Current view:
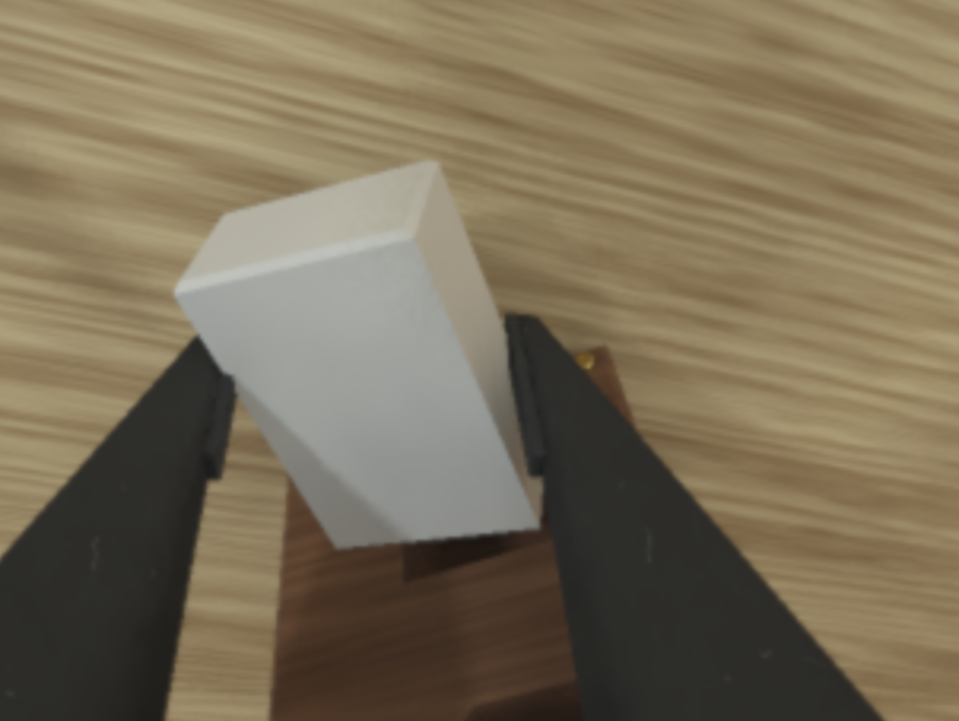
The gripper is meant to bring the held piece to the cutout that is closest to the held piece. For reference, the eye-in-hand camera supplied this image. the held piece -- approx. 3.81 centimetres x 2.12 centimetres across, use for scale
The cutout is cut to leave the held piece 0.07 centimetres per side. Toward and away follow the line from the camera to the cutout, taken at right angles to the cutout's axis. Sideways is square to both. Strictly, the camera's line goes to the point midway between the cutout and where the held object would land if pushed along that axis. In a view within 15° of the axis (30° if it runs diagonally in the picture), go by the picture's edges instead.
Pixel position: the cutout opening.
[497, 503]

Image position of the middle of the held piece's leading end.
[444, 496]

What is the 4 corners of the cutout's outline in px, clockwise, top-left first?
[399, 487], [585, 428], [612, 522], [404, 583]

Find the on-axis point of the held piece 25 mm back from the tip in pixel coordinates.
[395, 398]

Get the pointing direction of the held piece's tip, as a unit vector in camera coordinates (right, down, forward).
[0.35, 0.77, 0.53]

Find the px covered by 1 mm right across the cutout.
5.3

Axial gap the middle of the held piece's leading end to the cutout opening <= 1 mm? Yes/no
no

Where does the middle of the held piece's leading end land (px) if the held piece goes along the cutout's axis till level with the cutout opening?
[459, 519]

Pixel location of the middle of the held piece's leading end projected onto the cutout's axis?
[483, 479]

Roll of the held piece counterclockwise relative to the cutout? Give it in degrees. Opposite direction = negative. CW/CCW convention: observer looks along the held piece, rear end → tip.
-12

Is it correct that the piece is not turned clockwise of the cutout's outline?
No

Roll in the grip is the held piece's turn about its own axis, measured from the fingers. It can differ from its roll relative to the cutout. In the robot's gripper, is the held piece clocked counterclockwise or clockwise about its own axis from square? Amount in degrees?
13° clockwise

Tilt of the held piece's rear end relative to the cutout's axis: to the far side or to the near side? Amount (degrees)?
4° to the far side

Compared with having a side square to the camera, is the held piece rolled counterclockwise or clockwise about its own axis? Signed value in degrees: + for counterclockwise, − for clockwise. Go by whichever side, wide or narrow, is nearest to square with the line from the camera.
-29

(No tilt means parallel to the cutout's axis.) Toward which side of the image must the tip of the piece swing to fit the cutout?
Right

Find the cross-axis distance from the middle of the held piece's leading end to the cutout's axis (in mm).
8
